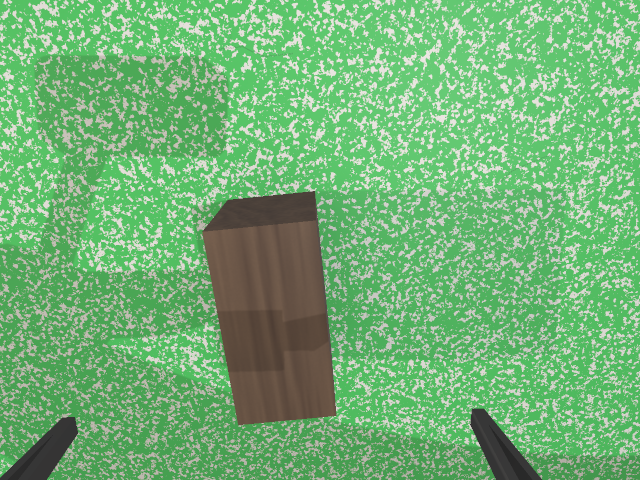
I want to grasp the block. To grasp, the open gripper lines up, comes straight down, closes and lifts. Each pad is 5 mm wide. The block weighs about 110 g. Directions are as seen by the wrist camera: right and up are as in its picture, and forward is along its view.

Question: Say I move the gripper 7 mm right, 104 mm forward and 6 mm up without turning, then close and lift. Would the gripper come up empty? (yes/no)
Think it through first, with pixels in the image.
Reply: Open fingertips: (212, 320) and (412, 316)
Their height above the table: 19 mm
Way in: clear.
The fingers overlap it by 34 mm from their tips.
Width at the pads: 42 mm
Once gripped, the pads press on it about 10° from head-on.
Weight: about 110 g
Center of mass: (278, 301), 13 mm horizontally from the middle of where it's gripped
The pads can hold that.
Answer: no
